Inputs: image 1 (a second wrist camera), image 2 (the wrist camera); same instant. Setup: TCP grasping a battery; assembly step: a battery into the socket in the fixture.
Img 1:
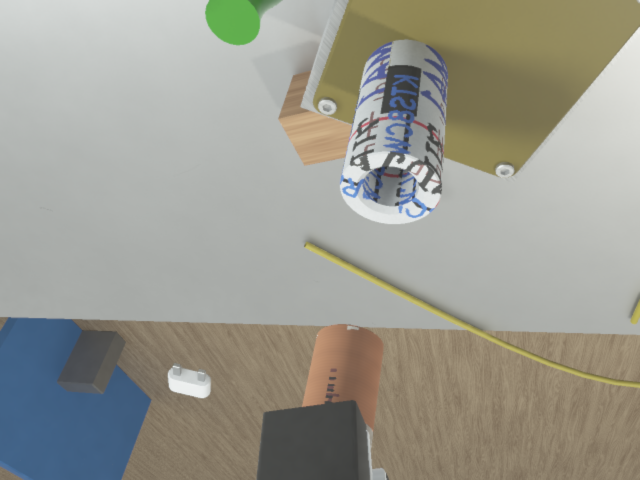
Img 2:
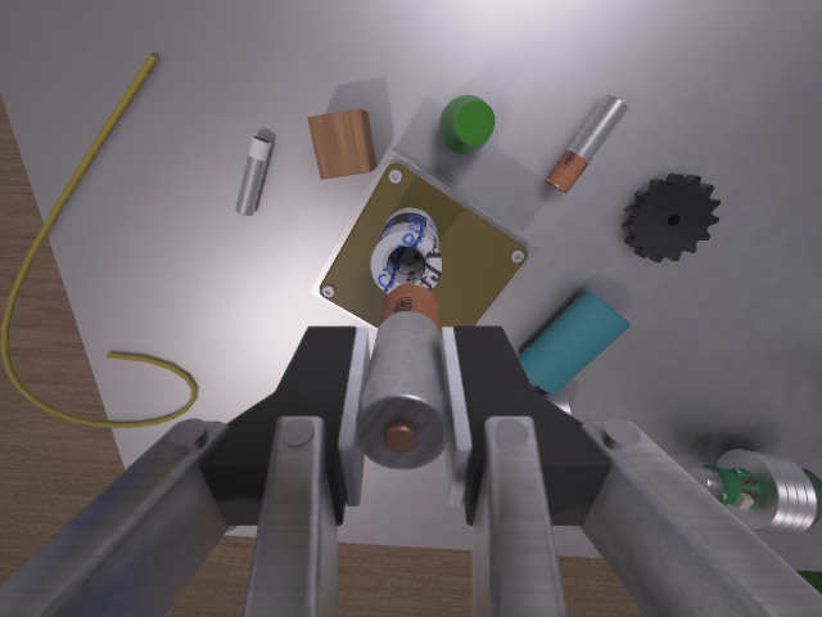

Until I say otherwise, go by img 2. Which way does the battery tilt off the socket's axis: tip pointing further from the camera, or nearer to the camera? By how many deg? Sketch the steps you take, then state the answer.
Tip at (410, 308)
50 mm back along its center line: (401, 435)
If it were straight, that would be at (401, 438)
The difference has a component of 2.2 px nearer to the camera
At about 5.24 px/mm, that's 2.2 / 5.24 = 0.4 mm
Its rear end leans asin(0.4 / 50) = 0° that way
Answer: 0°
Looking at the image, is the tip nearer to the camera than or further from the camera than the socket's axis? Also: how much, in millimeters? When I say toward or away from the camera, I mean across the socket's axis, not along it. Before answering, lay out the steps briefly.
Img 2: tip at (410, 308), socket at (406, 266)
Img 1: tip at (350, 340), socket at (389, 191)
Let g be the gap along the axis, d the offset away from img 2's camera, and s the offset to the right in img 2
s ≈ 2.8 mm
In img 2 it looks 10.6 mm out along the axis: 0.3 g + 0.95 d - 0.03 s = 10.6
In img 1 it looks 32.4 mm out along the axis: 0.71 g - 0.12 d - 0.69 s = 32.4
Solving: g = 47.7 mm, d = -3.8 mm
Answer: 3.8 mm nearer
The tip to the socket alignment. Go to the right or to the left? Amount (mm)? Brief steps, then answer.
Tip at (410, 308), socket at (406, 266)
Gap along the axis ≈ 47.6 mm
Pushed straight in, it lands at (414, 258)
Its miss has a component of 7.4 px to the right
Scale that way ≈ 2.67 px/mm
Offset = 7.4 / 2.67 = 2.8 mm
Answer: 2.8 mm left
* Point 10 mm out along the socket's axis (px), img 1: (386, 219)
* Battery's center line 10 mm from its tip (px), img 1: (343, 384)
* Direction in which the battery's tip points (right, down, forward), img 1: [0.18, -0.76, 0.62]
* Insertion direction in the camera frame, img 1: [0.17, -0.76, 0.62]
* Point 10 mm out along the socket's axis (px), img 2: (404, 275)
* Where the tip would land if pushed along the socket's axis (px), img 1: (375, 183)
